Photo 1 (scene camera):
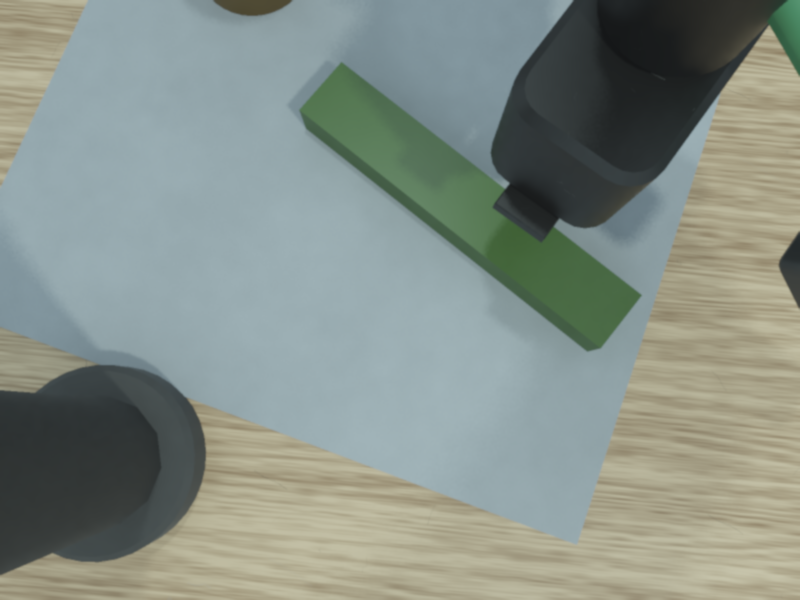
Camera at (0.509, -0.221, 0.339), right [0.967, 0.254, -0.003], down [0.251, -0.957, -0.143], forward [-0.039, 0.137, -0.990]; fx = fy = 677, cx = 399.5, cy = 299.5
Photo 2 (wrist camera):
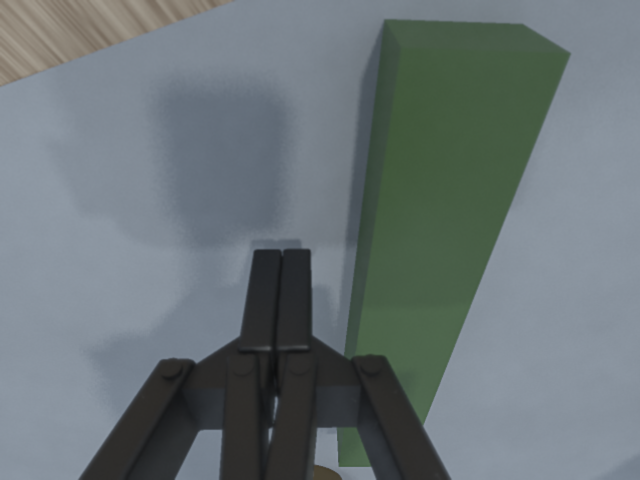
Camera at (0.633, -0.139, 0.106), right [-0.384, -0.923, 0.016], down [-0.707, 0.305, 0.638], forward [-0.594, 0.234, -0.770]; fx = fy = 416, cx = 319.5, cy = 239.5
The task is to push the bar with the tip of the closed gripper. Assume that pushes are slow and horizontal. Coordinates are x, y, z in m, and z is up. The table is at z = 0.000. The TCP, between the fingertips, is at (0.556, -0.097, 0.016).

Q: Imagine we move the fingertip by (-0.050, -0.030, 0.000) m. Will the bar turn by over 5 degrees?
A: No
